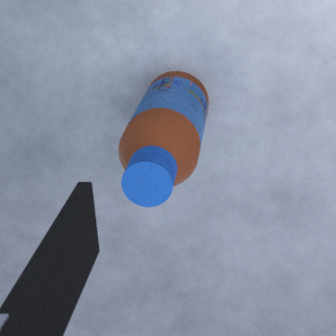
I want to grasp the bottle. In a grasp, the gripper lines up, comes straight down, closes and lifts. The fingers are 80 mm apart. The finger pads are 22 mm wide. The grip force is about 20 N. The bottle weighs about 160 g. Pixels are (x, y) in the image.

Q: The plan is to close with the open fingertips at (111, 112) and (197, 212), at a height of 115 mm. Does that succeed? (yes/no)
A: yes
